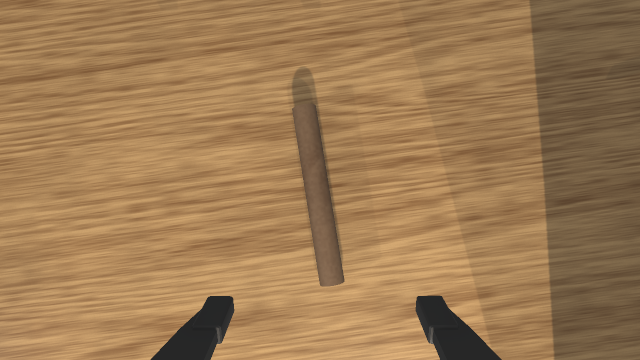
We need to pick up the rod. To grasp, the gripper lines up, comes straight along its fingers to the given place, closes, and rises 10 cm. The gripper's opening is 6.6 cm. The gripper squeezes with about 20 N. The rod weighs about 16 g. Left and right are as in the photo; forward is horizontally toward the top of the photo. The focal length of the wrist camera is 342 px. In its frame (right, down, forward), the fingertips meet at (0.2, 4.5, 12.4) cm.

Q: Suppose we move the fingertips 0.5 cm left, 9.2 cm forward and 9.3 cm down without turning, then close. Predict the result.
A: The fingers miss it, and close on air.

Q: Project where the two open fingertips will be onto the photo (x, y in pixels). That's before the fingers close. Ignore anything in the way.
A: (266, 118) and (367, 117)
